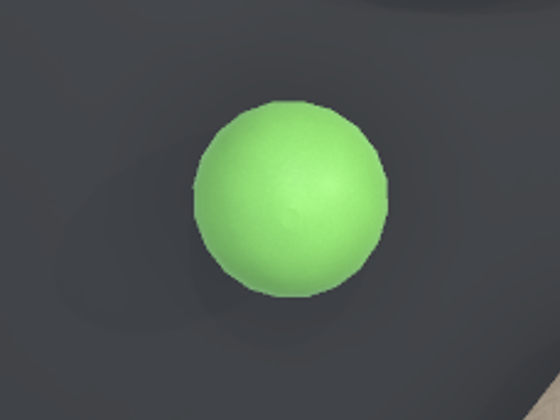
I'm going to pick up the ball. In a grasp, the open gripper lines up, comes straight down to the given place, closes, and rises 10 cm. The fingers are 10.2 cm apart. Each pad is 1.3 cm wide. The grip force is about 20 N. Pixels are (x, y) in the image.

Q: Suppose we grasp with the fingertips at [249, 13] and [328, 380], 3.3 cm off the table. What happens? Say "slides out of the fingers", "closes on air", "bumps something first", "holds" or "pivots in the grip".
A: holds
